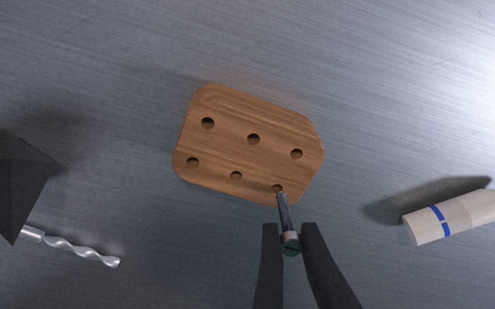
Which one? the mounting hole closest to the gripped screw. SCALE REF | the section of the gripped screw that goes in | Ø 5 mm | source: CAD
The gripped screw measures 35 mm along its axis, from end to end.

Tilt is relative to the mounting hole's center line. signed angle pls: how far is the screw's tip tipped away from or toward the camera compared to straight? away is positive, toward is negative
+3°
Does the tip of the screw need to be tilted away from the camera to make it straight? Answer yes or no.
no
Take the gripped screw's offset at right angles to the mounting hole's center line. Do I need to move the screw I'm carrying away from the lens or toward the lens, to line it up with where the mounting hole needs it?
I need to move it toward the lens.
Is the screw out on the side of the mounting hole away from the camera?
Yes
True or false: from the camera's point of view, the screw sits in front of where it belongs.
False
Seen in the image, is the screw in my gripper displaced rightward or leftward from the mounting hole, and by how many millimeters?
Rightward, 1.4 mm
